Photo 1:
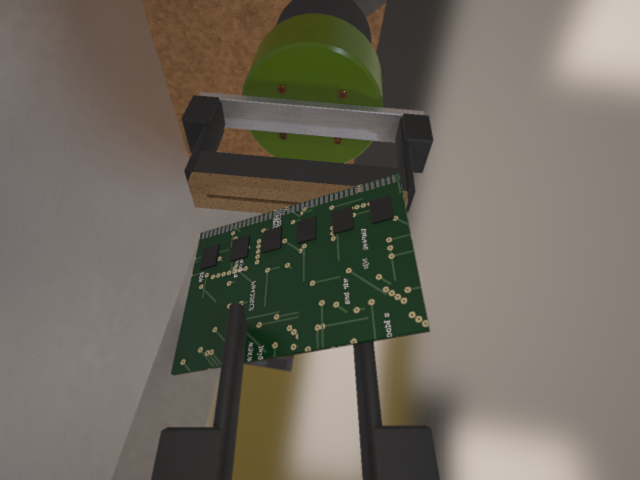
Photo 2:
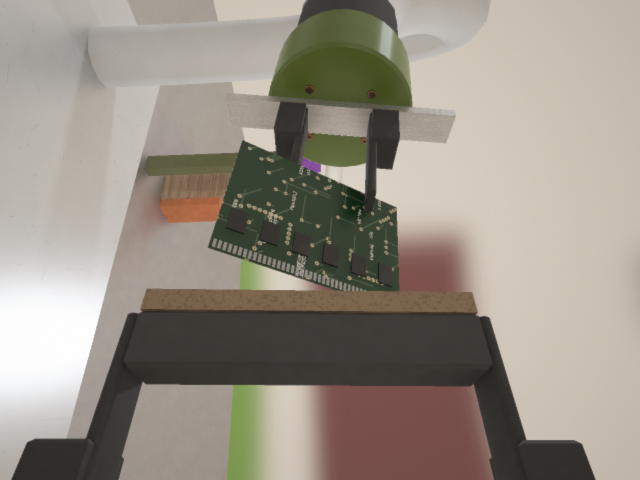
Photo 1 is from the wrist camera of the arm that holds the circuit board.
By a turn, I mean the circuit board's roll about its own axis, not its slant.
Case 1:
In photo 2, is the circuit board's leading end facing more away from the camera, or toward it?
Toward
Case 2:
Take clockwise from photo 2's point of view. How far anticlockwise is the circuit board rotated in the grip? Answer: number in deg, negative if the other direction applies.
-26
